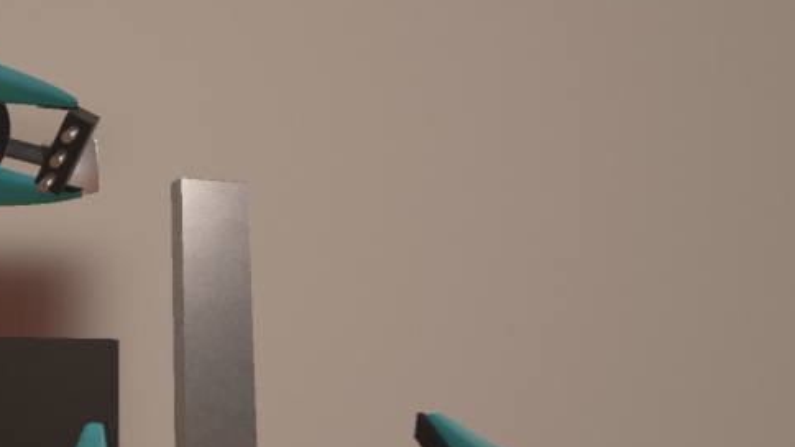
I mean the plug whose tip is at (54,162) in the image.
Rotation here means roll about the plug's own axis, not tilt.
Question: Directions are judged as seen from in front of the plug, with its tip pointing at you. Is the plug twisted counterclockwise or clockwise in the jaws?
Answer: clockwise
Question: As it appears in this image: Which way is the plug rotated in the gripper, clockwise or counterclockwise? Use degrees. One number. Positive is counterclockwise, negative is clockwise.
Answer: -29
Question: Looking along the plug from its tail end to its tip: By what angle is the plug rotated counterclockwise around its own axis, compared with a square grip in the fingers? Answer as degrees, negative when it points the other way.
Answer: +29
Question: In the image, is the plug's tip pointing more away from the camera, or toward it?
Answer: toward
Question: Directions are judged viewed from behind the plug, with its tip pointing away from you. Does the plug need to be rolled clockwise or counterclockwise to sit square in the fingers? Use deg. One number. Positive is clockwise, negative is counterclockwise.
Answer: +29
